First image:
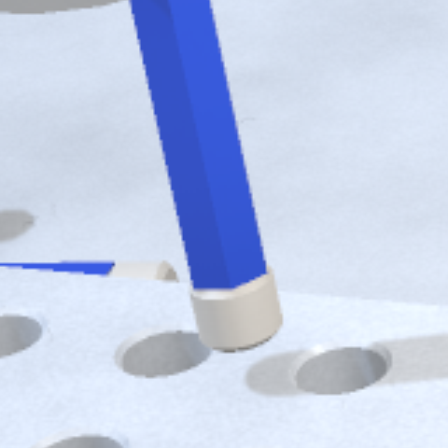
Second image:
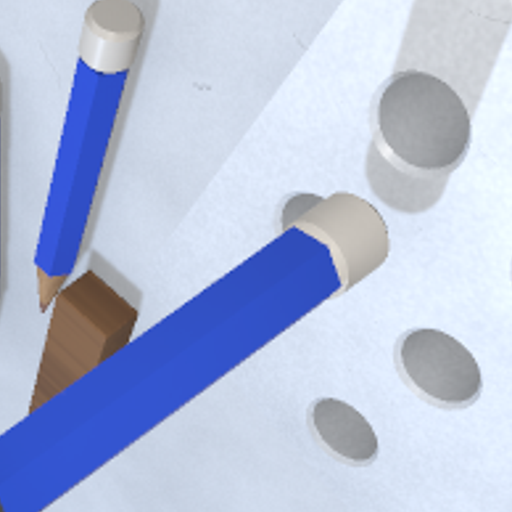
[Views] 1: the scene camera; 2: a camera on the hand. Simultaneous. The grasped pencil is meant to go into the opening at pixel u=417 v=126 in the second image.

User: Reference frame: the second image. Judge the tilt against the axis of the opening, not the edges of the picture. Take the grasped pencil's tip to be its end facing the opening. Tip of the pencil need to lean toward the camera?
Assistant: No
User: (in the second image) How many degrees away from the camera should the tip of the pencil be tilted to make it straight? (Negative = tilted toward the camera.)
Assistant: 5°
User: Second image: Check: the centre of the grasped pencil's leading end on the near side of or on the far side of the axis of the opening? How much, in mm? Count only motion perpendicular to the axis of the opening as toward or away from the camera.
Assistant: 10 mm to the far side
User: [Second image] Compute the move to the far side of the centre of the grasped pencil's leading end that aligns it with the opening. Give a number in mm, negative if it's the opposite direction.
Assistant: -10
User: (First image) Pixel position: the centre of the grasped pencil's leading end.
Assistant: (243, 336)
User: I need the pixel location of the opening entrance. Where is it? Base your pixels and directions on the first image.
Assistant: (340, 366)
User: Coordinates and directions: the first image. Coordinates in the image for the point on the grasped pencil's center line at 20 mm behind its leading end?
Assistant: (211, 188)
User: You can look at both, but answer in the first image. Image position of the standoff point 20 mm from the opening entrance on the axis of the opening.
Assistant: (319, 225)
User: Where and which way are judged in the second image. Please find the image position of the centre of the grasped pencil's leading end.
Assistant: (359, 227)
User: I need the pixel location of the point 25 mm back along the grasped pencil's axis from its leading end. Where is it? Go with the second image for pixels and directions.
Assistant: (204, 340)
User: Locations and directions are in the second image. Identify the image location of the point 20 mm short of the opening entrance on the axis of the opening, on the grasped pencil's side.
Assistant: (303, 217)
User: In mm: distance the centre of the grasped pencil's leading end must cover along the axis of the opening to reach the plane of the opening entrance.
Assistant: 6 mm
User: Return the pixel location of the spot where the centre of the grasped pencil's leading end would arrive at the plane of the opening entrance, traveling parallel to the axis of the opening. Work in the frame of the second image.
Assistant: (389, 202)
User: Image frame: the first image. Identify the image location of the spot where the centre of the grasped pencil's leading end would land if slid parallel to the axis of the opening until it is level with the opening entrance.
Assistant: (249, 376)
